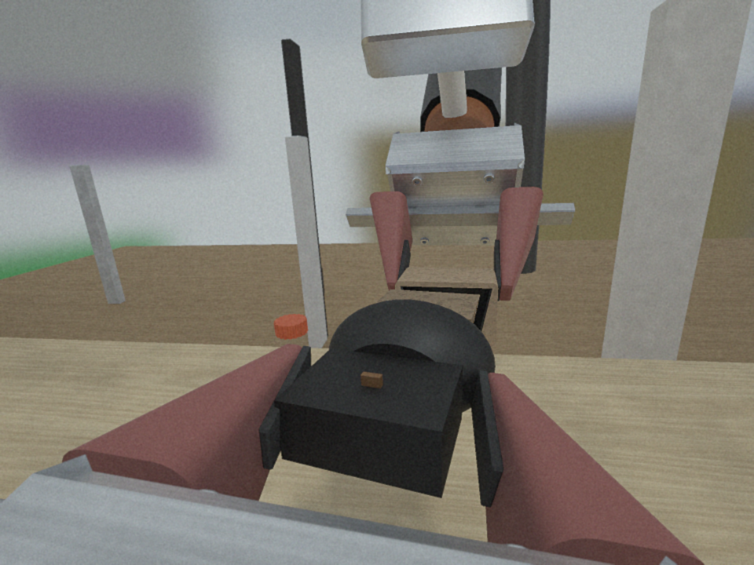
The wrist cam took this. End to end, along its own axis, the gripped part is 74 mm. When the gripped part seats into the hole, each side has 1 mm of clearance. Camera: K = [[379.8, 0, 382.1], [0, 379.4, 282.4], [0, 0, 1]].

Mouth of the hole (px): (444, 313)
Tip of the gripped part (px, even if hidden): (434, 315)
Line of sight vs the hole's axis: 21°
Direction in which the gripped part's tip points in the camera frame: [0.34, -0.27, 0.90]
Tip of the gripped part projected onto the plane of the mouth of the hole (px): (438, 302)
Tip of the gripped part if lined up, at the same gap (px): (442, 327)

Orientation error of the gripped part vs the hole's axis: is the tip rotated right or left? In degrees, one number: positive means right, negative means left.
6

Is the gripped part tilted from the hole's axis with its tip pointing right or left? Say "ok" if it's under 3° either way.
Right

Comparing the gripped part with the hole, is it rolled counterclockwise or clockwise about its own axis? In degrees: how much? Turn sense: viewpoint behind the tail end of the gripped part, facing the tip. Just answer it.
0°

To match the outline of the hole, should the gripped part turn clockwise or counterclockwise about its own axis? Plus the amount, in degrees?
0°

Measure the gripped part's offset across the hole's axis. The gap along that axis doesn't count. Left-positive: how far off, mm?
3.7 mm

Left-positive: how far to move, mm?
-3.7 mm

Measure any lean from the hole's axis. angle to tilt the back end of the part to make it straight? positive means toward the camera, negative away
+2°

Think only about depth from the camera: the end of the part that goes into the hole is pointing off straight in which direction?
Toward the camera

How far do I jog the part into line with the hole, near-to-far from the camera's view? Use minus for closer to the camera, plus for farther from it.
+4.0 mm
